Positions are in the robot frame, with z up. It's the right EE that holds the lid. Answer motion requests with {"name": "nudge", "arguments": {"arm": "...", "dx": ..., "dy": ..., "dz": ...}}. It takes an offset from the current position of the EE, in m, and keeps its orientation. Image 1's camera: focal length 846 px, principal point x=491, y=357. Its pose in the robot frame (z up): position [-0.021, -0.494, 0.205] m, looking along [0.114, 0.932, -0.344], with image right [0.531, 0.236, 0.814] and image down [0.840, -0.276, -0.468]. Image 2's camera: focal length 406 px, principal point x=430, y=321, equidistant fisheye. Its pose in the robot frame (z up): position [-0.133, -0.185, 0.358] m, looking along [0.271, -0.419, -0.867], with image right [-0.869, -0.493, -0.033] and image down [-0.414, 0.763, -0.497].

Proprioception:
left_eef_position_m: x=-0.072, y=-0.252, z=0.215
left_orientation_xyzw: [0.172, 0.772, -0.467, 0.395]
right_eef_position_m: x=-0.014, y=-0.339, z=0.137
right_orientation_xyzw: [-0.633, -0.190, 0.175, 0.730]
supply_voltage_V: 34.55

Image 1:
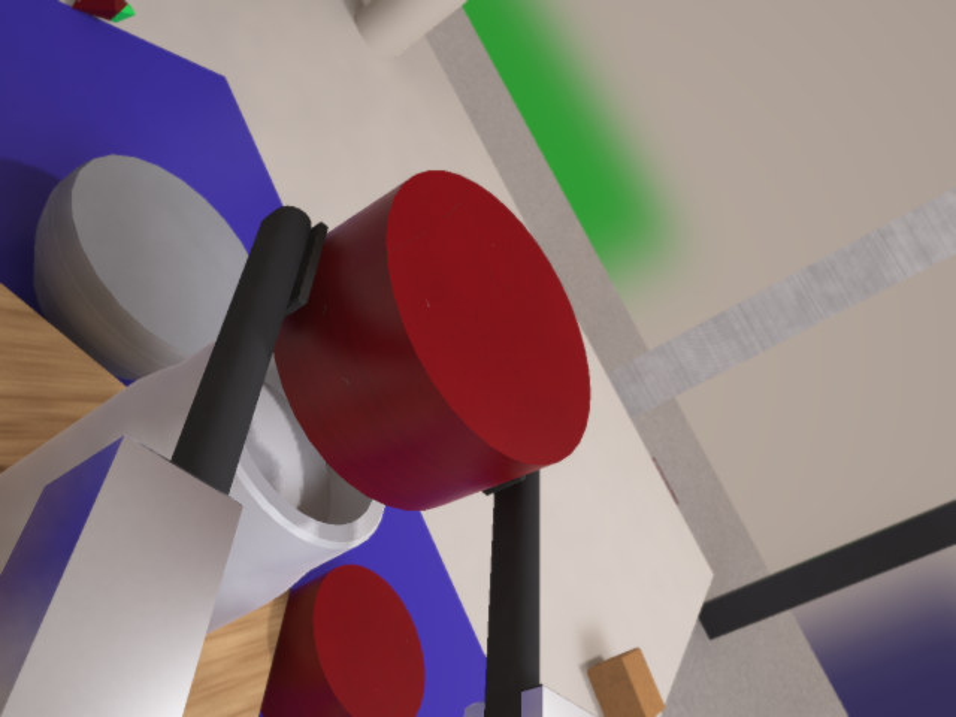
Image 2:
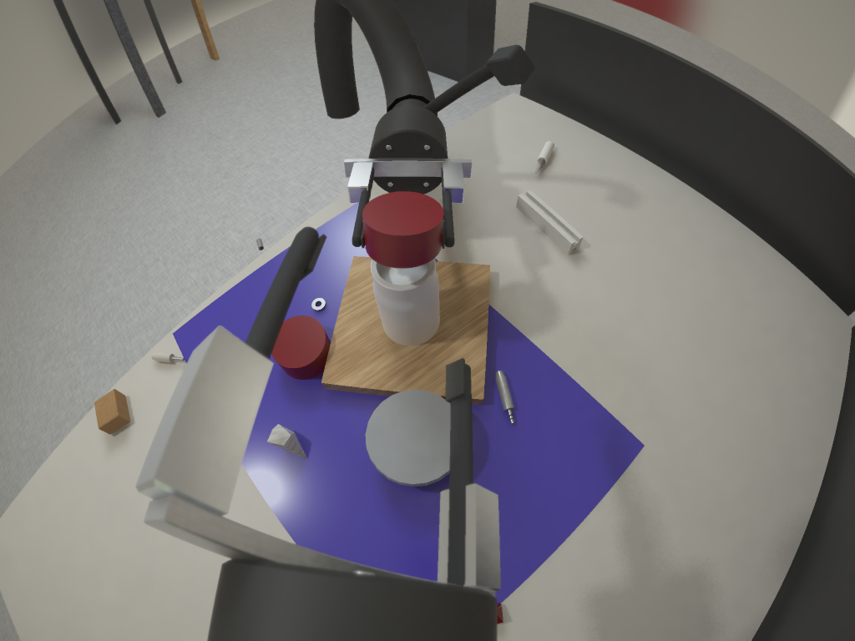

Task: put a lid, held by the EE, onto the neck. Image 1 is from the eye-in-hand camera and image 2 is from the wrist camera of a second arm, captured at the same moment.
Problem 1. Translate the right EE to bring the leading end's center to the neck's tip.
{"name": "nudge", "arguments": {"arm": "right", "dx": 0.002, "dy": 0.001, "dz": -0.023}}

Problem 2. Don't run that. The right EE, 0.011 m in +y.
{"name": "nudge", "arguments": {"arm": "right", "dx": 0.000, "dy": 0.011, "dz": 0.000}}
